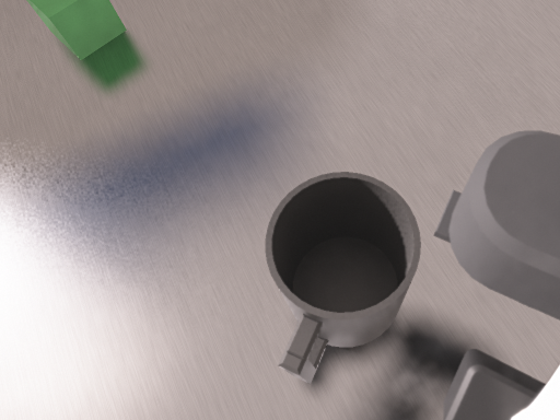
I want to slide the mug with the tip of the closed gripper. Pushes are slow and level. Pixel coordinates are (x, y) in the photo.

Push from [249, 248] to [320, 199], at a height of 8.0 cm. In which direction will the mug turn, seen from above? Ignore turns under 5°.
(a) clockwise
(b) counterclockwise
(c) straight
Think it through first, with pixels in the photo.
In the photo, it goes mostly right.
The center of mass is at [340, 279]. Projected to the push's height, it's at [339, 262].
The push's line passes above the center of mass.
Pushing right, above the center of mass, turns it clockwise.
Answer: a
